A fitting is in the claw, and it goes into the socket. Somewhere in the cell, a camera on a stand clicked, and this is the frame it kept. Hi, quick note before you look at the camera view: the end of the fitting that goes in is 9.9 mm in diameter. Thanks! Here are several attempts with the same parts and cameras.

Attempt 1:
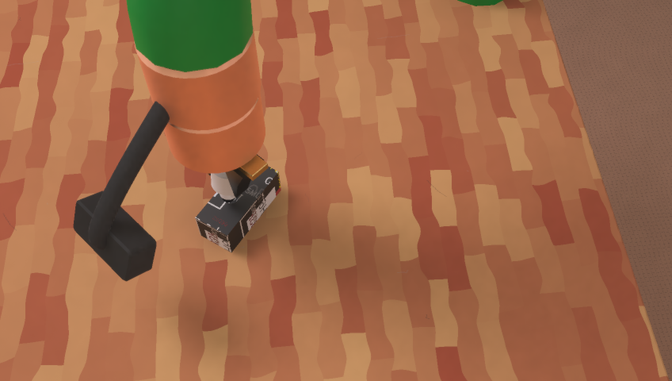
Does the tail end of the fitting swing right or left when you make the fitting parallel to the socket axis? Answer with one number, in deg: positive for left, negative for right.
8.9
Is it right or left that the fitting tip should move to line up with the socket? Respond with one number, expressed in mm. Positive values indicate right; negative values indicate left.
3
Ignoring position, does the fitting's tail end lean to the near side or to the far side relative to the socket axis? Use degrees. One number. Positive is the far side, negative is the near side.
5.4
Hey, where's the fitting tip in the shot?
[228, 198]

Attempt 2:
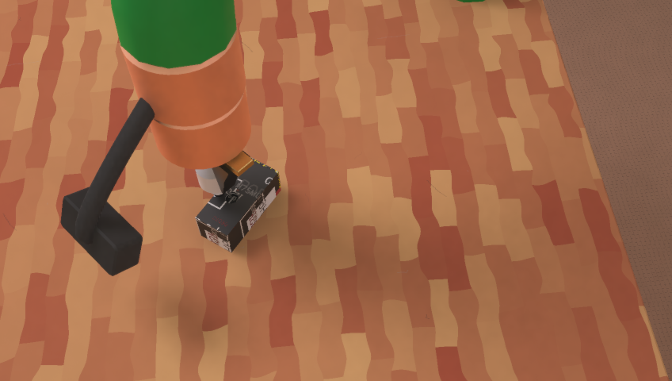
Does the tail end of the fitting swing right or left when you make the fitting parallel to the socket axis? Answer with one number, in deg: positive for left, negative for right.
0.0
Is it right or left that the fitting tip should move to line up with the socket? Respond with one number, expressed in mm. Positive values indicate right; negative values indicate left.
9
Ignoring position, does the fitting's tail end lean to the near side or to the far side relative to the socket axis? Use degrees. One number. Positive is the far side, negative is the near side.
0.0
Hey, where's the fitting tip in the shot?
[219, 192]

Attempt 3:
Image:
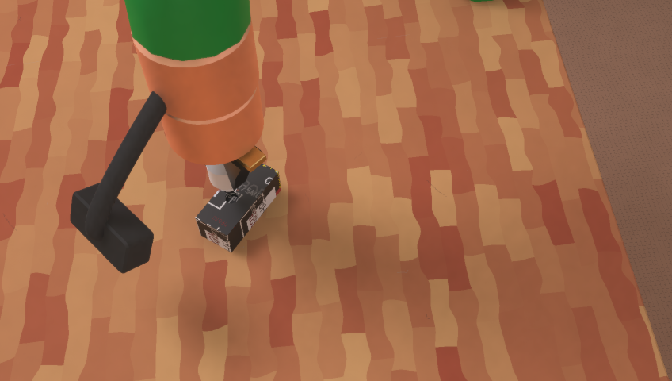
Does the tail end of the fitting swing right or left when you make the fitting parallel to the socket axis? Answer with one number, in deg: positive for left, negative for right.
0.0
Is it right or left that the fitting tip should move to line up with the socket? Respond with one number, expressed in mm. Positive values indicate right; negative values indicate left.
0
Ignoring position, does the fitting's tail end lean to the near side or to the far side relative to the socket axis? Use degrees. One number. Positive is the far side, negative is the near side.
0.0
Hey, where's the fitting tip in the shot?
[229, 188]
